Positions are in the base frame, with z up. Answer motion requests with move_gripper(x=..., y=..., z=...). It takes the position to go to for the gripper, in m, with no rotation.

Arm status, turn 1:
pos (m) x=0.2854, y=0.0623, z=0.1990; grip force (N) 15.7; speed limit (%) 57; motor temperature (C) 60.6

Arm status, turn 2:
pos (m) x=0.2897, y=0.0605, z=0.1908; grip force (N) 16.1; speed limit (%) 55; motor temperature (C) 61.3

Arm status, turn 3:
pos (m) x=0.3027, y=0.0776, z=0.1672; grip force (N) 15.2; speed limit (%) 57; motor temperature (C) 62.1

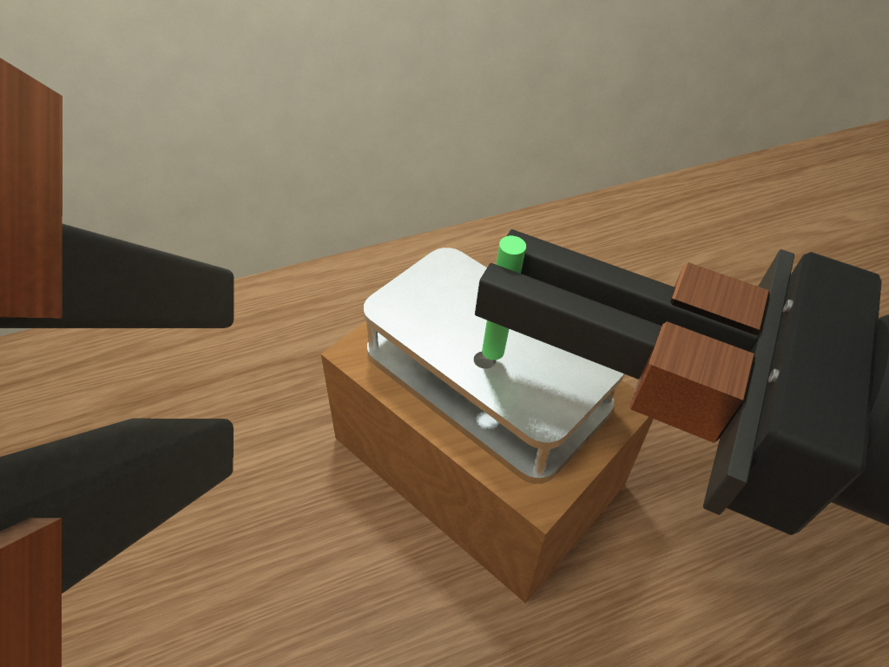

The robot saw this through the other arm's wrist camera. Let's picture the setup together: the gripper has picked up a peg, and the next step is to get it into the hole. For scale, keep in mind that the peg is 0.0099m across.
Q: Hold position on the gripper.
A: move_gripper(x=0.3027, y=0.0776, z=0.1672)
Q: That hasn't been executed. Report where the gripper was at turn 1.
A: x=0.2854, y=0.0623, z=0.1990
